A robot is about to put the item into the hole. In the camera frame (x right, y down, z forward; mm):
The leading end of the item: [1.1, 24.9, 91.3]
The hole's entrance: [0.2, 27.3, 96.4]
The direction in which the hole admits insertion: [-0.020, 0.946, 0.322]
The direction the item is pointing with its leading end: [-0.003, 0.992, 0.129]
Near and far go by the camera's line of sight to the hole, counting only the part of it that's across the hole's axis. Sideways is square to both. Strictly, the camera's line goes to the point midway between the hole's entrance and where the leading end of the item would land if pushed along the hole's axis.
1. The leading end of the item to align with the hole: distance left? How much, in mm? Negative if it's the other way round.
0.9

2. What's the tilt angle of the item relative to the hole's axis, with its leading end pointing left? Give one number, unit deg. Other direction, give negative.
-1

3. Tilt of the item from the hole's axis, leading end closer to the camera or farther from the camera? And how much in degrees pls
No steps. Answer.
Closer, 11°

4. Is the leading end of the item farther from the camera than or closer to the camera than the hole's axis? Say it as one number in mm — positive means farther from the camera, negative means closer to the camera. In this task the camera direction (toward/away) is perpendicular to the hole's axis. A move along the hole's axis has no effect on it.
-4.1
